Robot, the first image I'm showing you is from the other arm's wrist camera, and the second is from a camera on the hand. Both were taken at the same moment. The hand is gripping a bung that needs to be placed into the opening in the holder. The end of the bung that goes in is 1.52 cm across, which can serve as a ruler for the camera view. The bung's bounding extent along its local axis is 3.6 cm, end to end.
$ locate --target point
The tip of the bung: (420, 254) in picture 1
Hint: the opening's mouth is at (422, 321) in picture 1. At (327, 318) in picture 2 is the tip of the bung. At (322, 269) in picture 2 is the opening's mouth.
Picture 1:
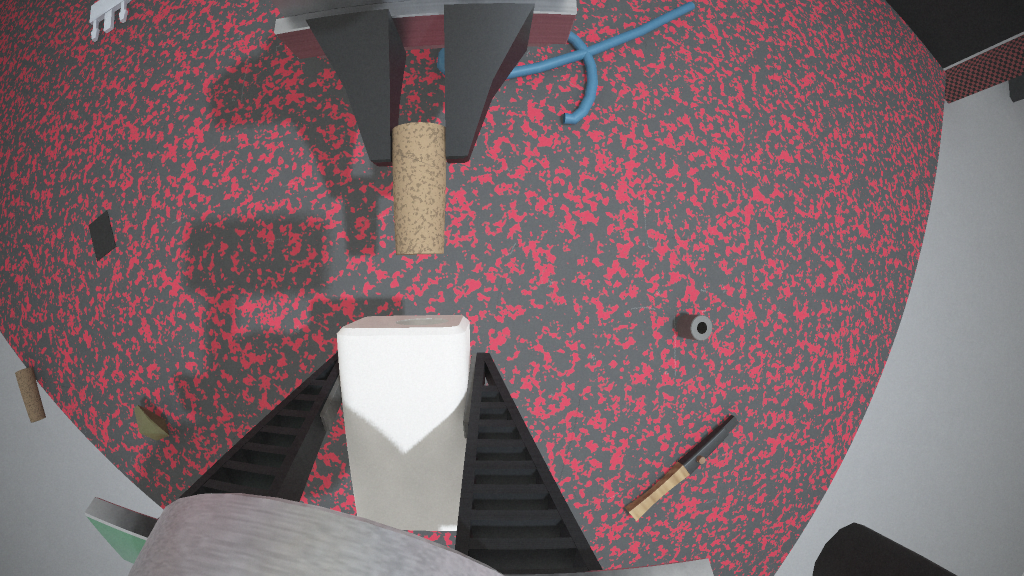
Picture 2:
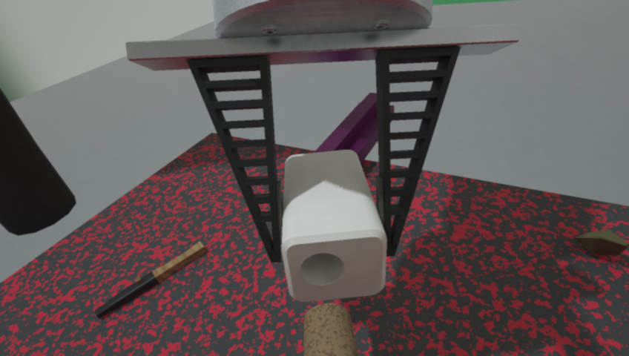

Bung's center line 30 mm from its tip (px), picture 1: (419, 150)
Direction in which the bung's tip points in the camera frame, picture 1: [0.02, 1.00, 0.06]
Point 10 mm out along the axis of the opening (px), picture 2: (324, 293)
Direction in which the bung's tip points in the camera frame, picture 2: [-0.05, -0.52, 0.85]
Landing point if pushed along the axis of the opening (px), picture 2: (322, 269)
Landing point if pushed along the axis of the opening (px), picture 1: (422, 321)
